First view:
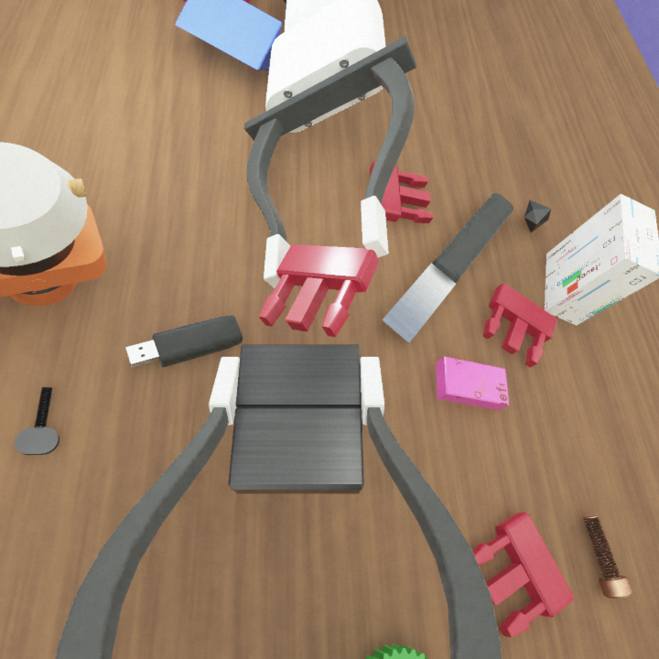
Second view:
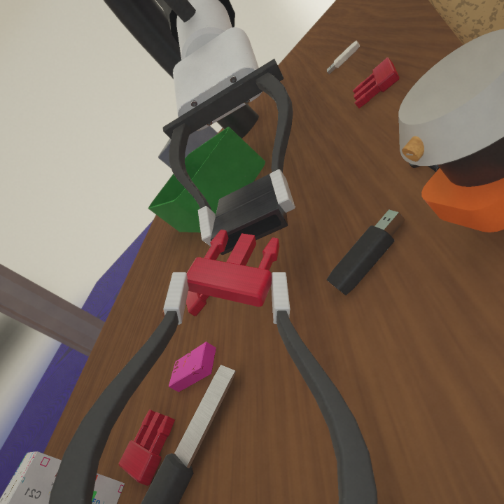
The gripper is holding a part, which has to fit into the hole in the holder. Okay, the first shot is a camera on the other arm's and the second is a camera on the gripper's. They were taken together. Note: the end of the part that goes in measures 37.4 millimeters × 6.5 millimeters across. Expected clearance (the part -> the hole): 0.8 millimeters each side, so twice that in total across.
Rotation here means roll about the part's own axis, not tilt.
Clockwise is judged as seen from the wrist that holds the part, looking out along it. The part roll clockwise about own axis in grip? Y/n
No
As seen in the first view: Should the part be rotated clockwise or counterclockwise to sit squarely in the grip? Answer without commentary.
Counterclockwise
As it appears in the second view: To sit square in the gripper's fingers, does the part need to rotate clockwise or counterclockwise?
Clockwise
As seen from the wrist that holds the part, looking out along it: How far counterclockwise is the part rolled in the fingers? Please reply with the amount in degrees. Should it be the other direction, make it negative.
9
